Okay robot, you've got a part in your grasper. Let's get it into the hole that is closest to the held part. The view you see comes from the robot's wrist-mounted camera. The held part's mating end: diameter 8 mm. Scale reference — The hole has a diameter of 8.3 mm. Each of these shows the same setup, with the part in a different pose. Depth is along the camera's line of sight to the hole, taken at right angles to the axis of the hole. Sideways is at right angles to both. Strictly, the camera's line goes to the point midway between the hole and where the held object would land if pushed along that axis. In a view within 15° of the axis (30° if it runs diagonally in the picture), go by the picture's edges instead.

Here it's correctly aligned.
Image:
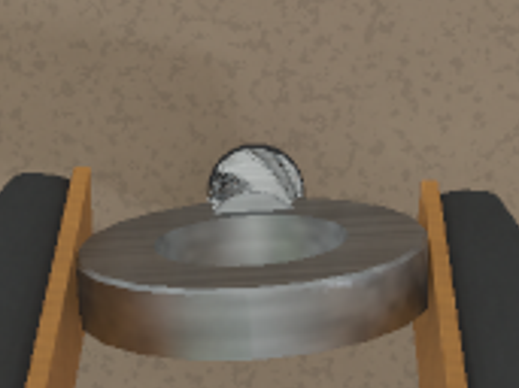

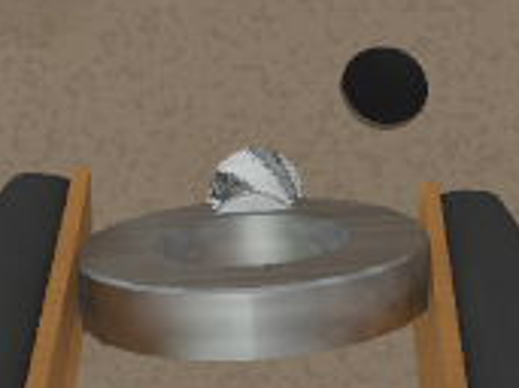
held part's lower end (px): (256, 191)
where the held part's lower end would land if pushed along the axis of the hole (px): (293, 110)
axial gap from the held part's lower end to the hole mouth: 0.020 m

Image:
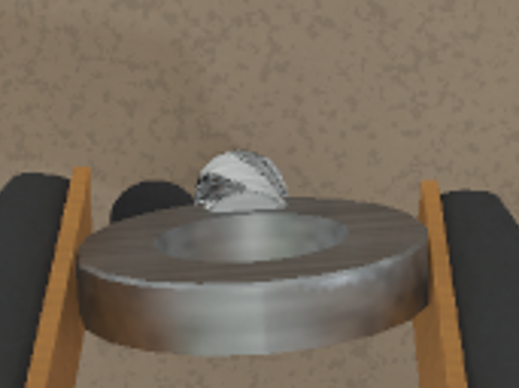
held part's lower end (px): (239, 194)
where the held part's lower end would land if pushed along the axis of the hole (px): (240, 188)
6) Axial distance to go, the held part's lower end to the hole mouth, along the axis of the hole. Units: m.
Unclear when looking along the axis: about 0.000 to 0.014 m. A look from the side would settle it.

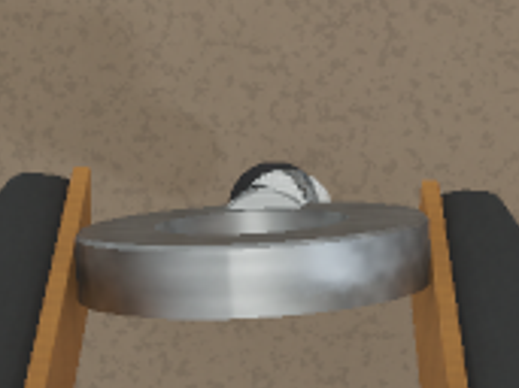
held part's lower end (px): (287, 214)
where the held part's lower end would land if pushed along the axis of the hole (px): (288, 195)
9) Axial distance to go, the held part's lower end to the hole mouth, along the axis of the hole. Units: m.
Unclear when looking along the axis: about 0.003 to 0.020 m. A look from the side would settle it.

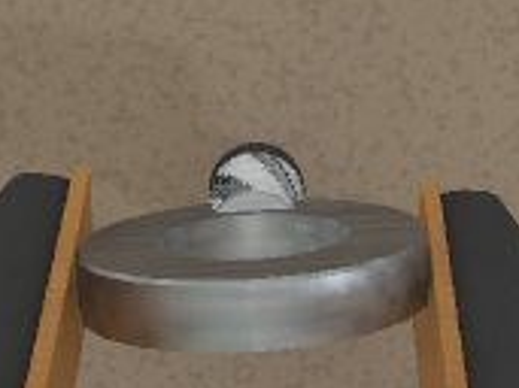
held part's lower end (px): (256, 195)
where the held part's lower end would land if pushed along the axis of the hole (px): (256, 189)
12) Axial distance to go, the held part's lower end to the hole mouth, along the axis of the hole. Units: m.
Unclear when looking along the axis: about 0.000 to 0.015 m. A look from the side would settle it.

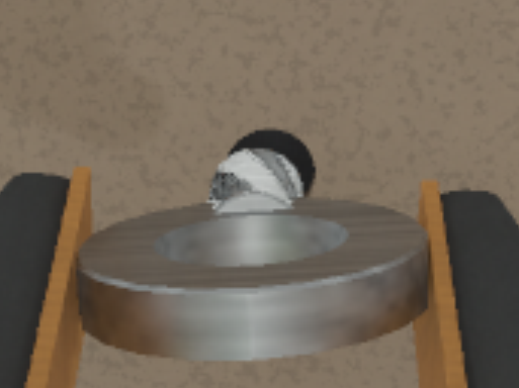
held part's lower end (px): (256, 191)
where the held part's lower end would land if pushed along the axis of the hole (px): (257, 156)
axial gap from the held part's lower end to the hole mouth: 0.010 m

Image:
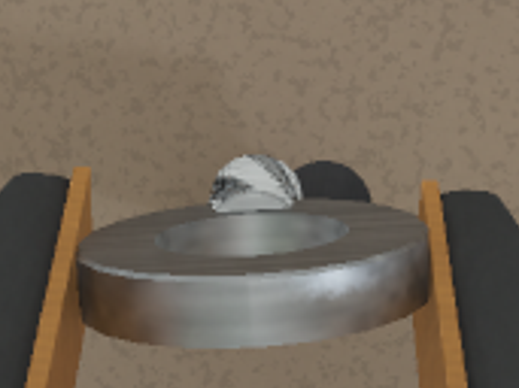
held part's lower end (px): (256, 198)
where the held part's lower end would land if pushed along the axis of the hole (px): (256, 197)
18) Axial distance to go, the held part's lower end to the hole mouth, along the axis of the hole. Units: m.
Unclear when looking along the axis: about 0.000 to 0.012 m. A look from the side would settle it.

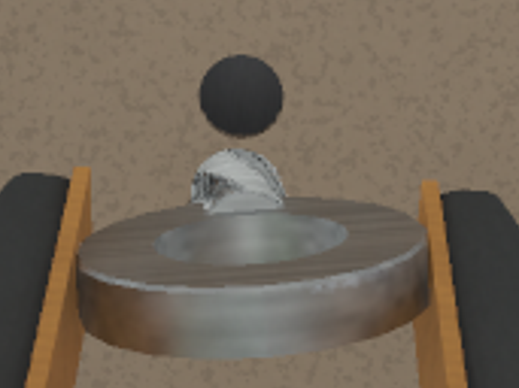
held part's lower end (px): (236, 192)
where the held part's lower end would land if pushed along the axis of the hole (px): (240, 136)
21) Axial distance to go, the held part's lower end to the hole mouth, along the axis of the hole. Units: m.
Unclear when looking along the axis: about 0.019 to 0.038 m. A look from the side would settle it.
